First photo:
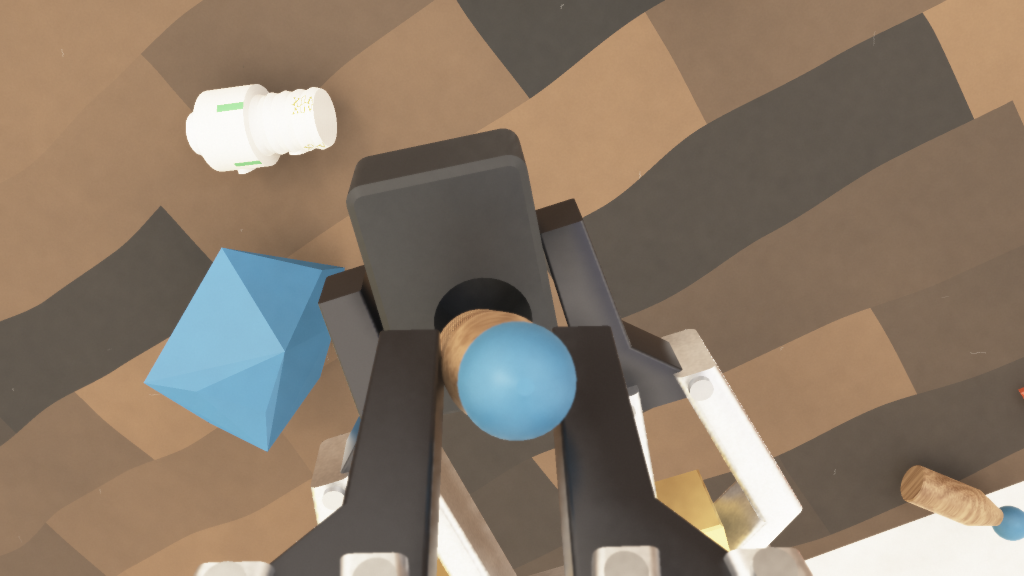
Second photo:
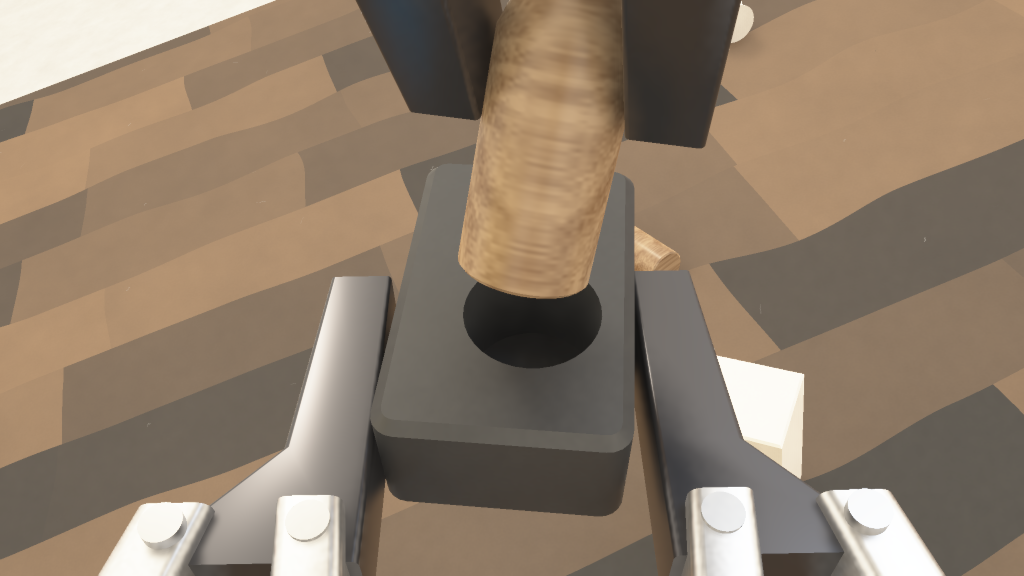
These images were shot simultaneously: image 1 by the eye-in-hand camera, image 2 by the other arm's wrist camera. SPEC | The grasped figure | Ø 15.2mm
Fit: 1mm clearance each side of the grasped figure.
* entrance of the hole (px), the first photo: (483, 322)
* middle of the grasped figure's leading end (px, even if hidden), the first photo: (481, 355)
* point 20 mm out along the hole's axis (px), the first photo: (488, 385)
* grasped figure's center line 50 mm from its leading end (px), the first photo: (525, 386)
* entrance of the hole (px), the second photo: (532, 311)
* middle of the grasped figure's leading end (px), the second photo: (522, 271)
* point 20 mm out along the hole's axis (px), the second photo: (532, 190)
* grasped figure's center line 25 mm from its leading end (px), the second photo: (566, 50)
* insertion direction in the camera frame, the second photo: [0.02, 0.66, 0.75]
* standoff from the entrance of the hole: 8.7 mm
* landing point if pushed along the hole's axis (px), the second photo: (523, 319)
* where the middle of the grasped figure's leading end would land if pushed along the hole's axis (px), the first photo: (479, 329)
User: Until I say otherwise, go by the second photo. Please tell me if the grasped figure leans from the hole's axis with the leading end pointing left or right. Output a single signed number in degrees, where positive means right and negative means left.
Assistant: -11
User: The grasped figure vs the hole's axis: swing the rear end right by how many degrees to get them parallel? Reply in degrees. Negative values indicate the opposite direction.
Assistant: -11
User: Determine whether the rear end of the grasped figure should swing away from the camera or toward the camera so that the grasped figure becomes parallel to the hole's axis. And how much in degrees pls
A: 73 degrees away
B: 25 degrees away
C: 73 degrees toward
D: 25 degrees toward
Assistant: D
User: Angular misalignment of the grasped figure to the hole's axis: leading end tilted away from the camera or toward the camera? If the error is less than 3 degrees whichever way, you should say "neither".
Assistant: toward
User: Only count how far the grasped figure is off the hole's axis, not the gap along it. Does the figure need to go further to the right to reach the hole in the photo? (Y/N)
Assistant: Y
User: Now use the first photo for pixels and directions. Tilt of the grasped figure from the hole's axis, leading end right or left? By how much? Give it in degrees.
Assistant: left, 5 degrees
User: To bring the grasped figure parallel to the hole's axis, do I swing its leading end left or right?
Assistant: right
